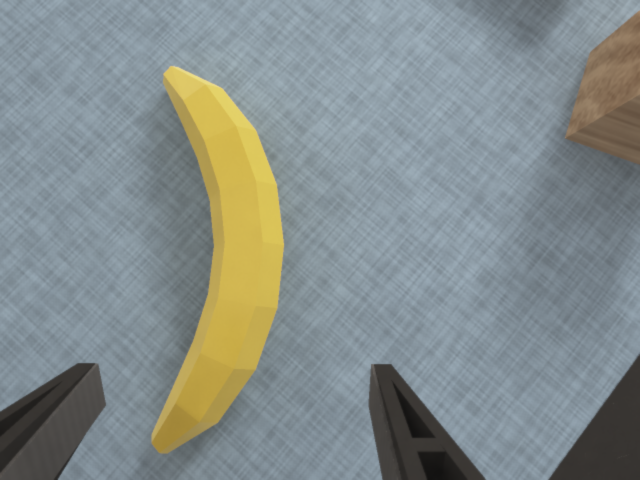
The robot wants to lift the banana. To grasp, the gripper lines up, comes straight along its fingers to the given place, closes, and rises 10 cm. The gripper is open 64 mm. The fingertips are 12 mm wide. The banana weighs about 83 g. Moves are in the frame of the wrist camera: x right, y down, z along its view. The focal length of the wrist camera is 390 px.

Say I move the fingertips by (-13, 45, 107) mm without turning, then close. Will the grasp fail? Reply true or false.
true

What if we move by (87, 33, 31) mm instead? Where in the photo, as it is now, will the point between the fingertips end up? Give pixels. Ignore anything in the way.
(527, 451)

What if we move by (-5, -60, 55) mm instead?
(253, 175)

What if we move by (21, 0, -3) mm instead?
(324, 389)

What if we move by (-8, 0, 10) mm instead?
(215, 370)

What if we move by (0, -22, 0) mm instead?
(237, 291)

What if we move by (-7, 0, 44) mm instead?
(244, 338)
